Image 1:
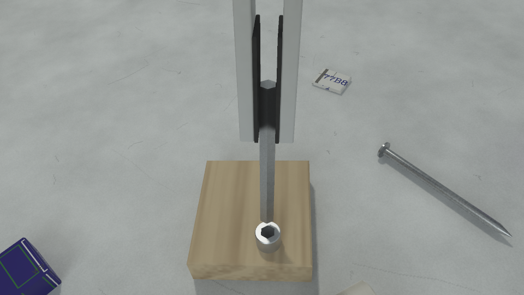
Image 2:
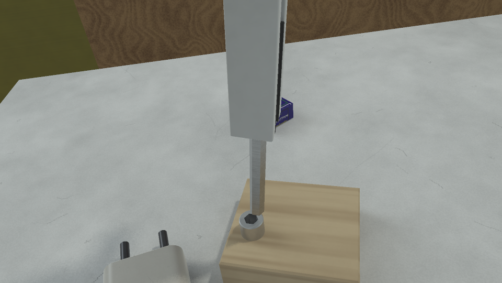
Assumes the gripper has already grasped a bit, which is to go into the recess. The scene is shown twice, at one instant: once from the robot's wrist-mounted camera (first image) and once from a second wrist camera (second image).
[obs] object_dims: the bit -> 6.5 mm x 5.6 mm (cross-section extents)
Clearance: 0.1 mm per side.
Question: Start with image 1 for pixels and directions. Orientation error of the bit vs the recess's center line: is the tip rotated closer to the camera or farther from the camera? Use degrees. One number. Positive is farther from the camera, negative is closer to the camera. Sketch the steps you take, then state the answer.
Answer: If it were straight, the bit would be seen about 32° from end-on
It's seen about 38° from end-on
Its top leans 38 - 32 = 6° farther from the camera, so its tip points closer to the camera
=> -6
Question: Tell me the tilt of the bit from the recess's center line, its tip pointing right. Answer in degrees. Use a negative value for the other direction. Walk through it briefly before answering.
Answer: Tip at (266, 218)
50 mm back along its center line: (267, 127)
If it were straight, that would be at (258, 138)
The difference has a component of 10.0 px right
At about 2.93 px/mm, that's 10.0 / 2.93 = 3.4 mm
Its top leans asin(3.4 / 50) = 4° that way, so its tip points left
=> -4
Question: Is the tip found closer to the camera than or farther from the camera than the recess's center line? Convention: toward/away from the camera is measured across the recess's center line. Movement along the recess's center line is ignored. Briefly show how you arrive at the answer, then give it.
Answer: Image 1: tip at (266, 218), recess at (267, 231)
Image 2: tip at (257, 210), recess at (251, 218)
Let g be the gap along the axis, d the offset away from image 1's camera, and s the offset to the right in image 1
s ≈ 0.3 mm
In image 1 it looks 5.7 mm out along the axis: 0.51 g + 0.86 d = 5.7
In image 2 it looks 3.1 mm out along the axis: 0.66 g - 0.14 d - 0.74 s = 3.1
Solving: g = 5.7 mm, d = 3.2 mm
=> farther
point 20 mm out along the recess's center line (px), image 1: (265, 205)
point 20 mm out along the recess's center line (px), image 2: (246, 187)
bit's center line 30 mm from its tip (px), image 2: (257, 163)
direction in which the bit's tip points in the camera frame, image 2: [0.00, 0.75, 0.67]
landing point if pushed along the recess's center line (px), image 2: (258, 219)
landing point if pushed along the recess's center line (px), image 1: (267, 225)
